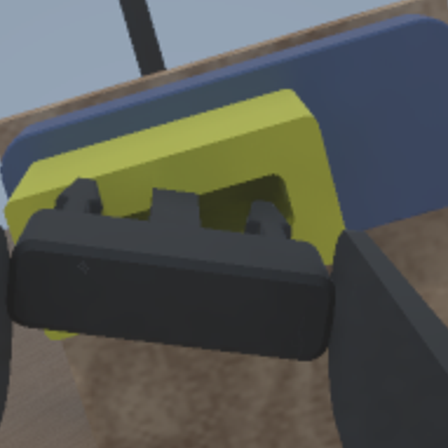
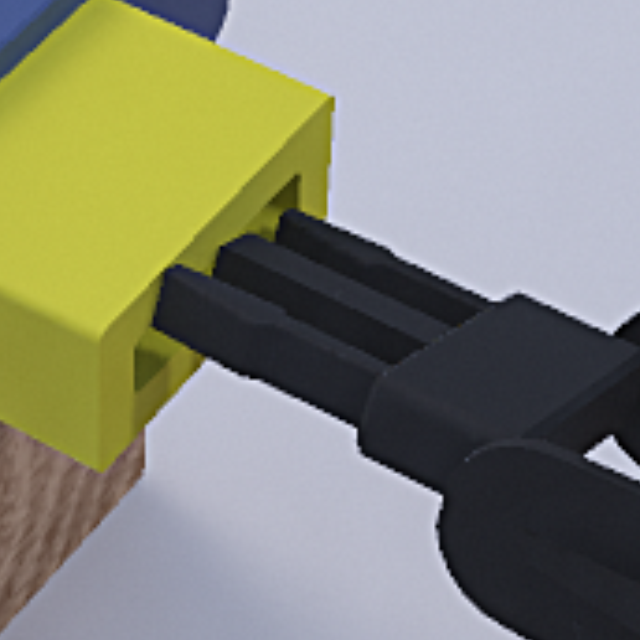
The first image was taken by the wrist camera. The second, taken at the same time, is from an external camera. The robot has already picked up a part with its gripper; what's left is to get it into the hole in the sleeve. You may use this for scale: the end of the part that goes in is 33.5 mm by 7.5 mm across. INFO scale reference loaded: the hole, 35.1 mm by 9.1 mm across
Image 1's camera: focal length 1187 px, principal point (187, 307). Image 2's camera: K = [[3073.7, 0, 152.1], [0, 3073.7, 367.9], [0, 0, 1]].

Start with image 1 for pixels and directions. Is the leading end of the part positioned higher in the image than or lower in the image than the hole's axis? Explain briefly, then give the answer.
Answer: Leading end at (172, 214), hole at (178, 231)
Gap along the axis ≈ 0.7 mm
Pushed straight in, it lands at (172, 213)
Its miss has a component of 18.2 px toward the top of the picture
Scale that way ≈ 6.44 px/mm
Offset = 18.2 / 6.44 = 2.8 mm
Answer: higher
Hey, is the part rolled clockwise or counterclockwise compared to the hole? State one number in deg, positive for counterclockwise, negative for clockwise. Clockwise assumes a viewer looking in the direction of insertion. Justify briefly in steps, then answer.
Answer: Across its leading end, its midline runs from (72, 201) to (270, 226)
Matched to the hole, that would run from (76, 241) to (268, 186)
So it's rolled about 24° clockwise
Answer: -24
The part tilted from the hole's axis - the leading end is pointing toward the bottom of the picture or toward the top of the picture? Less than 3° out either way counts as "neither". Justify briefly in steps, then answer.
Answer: Leading end at (172, 214)
30 mm back along its center line: (171, 266)
If it were straight, that would be at (171, 266)
The difference has a component of 0.0 px toward the top of the picture
At about 7.62 px/mm, that's 0.0 / 7.62 = 0.0 mm
Its back end leans asin(0.0 / 30) = 0° that way
Answer: neither
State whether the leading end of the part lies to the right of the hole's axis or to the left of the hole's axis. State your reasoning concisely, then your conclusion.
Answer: Leading end at (172, 214), hole at (178, 231)
Gap along the axis ≈ 0.7 mm
Pushed straight in, it lands at (172, 213)
Its miss has a component of 6.0 px left
Scale that way ≈ 6.59 px/mm
Offset = 6.0 / 6.59 = 0.9 mm
Answer: left
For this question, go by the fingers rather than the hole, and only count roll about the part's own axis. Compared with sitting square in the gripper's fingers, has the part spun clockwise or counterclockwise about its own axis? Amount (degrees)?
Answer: clockwise, 7°
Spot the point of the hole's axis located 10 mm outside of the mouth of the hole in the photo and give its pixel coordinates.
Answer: (178, 247)
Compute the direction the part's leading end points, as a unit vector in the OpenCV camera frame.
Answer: [-0.01, -0.30, 0.96]
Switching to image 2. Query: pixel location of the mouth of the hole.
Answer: (218, 281)
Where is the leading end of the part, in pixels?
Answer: (224, 265)
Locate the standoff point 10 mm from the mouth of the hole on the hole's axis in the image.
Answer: (291, 316)
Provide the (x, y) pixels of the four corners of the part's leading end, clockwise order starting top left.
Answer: (165, 269), (294, 206), (278, 262), (149, 328)
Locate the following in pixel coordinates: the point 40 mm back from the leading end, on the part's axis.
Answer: (528, 411)
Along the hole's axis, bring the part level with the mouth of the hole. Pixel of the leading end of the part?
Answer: (219, 263)
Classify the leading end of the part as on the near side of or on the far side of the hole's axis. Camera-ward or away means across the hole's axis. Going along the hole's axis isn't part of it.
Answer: near side
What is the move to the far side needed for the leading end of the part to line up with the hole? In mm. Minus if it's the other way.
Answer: +2.3
